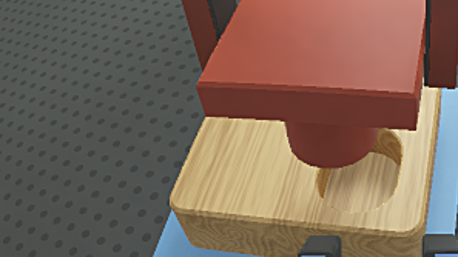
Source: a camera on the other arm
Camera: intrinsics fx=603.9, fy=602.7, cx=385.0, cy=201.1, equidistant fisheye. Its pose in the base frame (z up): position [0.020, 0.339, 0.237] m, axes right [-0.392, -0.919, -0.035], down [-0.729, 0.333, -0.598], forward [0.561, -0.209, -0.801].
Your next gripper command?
Move the held insert 6 mm right and 3 mm farther from the camera. Then slide it straight in.

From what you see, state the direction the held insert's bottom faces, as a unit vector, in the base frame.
[0.00, 0.01, -1.00]

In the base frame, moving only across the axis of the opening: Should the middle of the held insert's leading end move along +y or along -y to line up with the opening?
-y
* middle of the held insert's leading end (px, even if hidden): (336, 123)
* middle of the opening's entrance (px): (359, 165)
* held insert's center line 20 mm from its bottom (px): (331, 77)
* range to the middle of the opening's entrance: 21.8 cm
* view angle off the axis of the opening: 40.5 deg
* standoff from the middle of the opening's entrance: 25 mm
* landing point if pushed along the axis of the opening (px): (343, 172)
